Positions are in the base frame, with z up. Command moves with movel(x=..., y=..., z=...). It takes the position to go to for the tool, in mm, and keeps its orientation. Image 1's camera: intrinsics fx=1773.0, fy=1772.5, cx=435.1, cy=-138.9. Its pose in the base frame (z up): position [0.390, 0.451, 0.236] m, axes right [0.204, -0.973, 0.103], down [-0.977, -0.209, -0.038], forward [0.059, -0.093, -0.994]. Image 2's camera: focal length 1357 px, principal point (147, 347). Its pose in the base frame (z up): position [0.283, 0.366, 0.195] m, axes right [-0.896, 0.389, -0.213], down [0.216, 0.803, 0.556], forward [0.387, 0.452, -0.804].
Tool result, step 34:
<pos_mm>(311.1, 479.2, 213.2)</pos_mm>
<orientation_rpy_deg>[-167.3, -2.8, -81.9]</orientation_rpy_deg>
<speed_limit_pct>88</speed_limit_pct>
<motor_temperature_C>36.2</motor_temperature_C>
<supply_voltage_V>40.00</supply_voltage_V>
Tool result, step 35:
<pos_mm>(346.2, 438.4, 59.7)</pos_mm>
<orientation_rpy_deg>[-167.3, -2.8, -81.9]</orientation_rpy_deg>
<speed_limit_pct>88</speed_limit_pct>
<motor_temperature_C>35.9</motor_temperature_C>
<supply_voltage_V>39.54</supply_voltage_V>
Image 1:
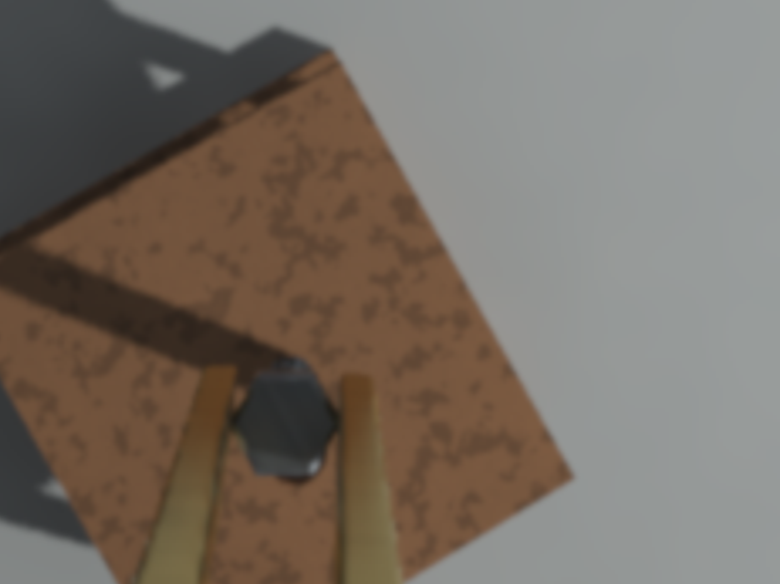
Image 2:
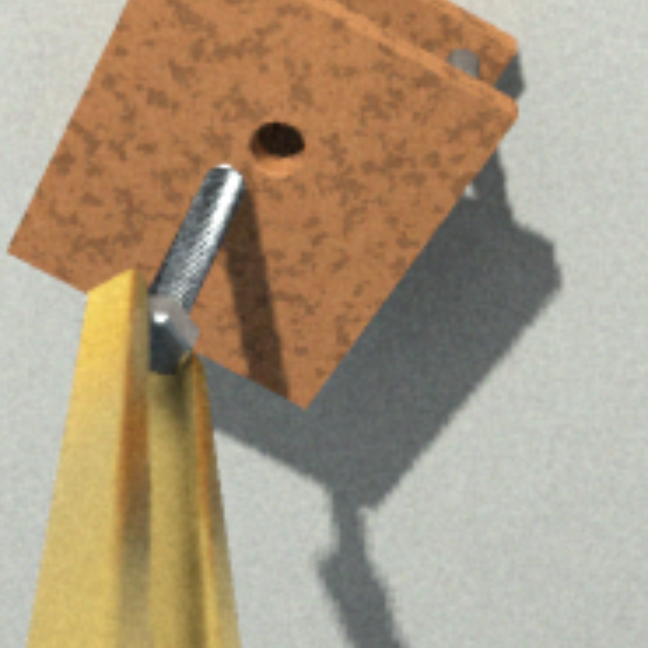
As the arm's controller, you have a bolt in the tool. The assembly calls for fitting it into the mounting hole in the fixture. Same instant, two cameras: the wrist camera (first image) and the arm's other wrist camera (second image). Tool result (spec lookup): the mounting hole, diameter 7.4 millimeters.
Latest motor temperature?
35.9 C

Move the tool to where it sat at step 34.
movel(x=311.1, y=479.2, z=213.2)

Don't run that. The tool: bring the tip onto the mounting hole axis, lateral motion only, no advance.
movel(x=338.2, y=436.6, z=59.7)
